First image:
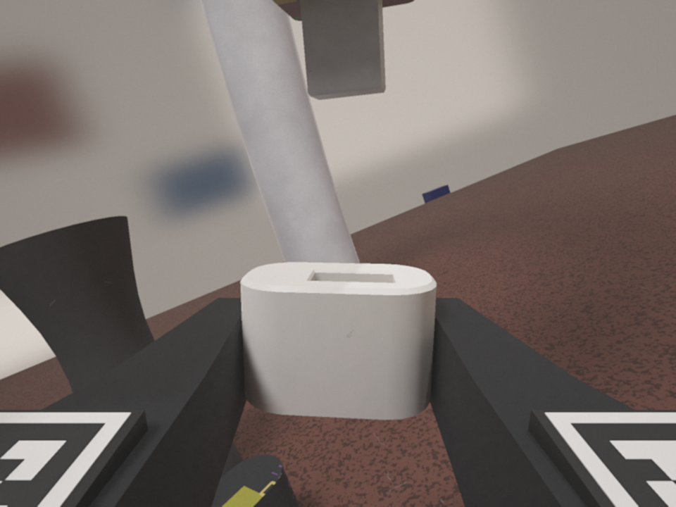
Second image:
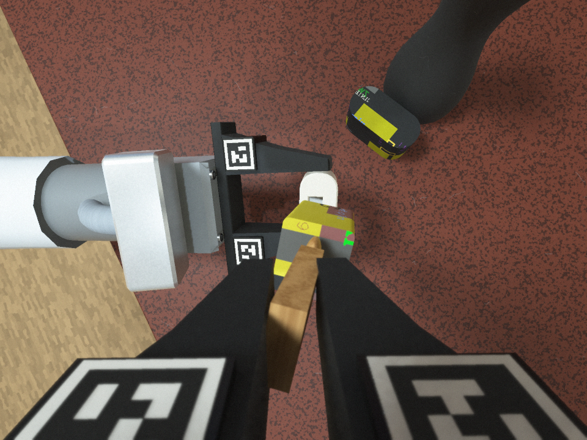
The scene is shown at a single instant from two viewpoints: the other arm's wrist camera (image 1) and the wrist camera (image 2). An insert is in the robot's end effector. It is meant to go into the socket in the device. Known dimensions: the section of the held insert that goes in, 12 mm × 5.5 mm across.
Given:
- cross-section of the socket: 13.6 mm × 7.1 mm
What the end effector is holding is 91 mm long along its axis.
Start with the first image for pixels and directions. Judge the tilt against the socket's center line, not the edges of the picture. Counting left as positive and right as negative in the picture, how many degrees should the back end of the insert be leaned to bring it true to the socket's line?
-5°
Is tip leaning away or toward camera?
away
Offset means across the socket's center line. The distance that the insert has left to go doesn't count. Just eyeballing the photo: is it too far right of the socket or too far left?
It's too far left.
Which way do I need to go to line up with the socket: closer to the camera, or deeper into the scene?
Closer to the camera.
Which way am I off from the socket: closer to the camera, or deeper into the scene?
Deeper into the scene.
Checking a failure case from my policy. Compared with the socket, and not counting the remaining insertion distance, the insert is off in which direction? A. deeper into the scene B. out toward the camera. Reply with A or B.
A
